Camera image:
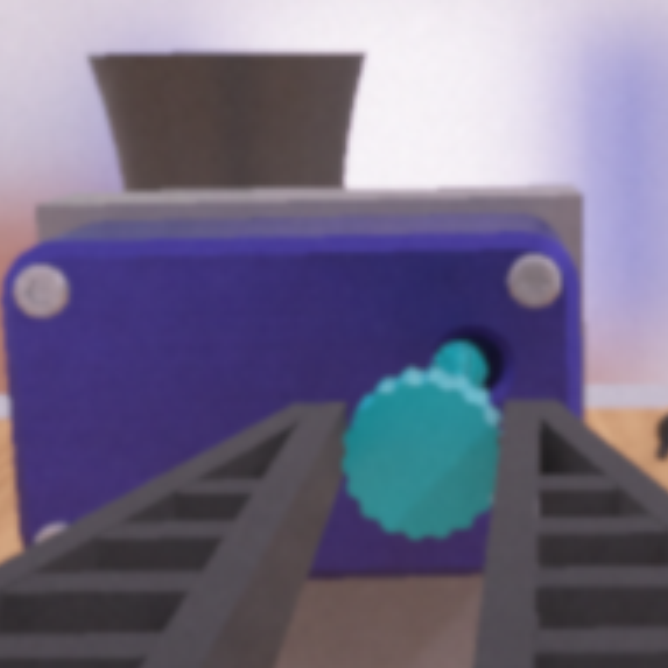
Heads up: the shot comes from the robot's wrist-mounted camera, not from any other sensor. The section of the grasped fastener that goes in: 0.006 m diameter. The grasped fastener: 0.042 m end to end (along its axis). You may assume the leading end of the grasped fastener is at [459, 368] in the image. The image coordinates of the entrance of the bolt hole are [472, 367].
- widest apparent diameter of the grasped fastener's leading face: 51 px
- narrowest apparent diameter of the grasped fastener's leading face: 49 px
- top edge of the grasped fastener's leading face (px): [458, 343]
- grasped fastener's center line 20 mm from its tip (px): [443, 406]
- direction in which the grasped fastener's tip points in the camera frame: [0.03, -0.19, 0.98]

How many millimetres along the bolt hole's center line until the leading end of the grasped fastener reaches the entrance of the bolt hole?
Can't tell exactly from nearly end-on: roughly 0 to 18 mm. A side view would settle it.
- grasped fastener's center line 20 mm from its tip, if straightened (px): [457, 403]
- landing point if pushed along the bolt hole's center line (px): [459, 360]

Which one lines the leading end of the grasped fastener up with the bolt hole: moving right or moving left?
right

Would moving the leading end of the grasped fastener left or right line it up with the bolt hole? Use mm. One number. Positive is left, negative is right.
-2

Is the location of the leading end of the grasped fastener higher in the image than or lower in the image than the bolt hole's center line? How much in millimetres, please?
1 mm higher

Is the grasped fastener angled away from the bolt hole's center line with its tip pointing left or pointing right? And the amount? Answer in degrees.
4° right

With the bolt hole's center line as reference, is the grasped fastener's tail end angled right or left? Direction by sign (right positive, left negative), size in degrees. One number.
-4
